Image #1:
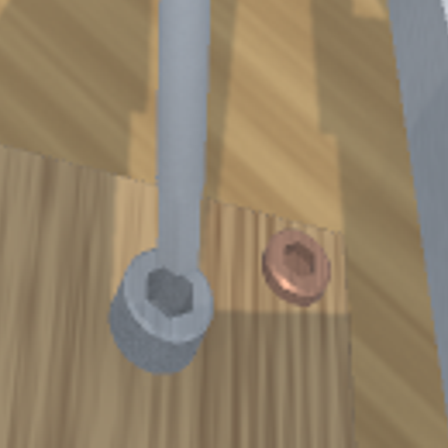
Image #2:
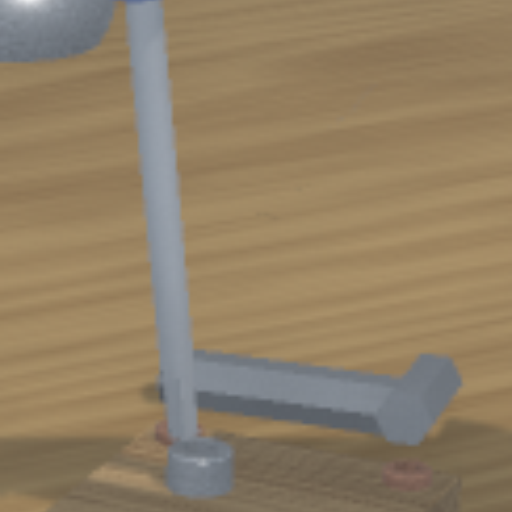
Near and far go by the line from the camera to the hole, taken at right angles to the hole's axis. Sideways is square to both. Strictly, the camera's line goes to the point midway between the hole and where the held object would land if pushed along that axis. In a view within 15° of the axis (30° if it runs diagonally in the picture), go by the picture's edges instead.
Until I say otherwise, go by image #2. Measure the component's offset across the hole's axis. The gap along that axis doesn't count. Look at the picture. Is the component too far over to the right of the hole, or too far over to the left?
left
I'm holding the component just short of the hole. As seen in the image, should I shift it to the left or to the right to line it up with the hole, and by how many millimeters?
To the right, 2.2 mm
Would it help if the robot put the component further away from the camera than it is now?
No
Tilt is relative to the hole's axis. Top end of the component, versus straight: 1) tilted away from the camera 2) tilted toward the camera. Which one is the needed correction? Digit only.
1
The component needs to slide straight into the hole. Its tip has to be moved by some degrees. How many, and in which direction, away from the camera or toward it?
14 degrees, toward the camera.
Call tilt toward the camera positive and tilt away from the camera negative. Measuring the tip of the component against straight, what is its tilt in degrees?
-14°
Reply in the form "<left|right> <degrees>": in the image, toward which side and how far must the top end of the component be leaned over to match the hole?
right 6
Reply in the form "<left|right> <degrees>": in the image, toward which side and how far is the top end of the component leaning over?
left 6
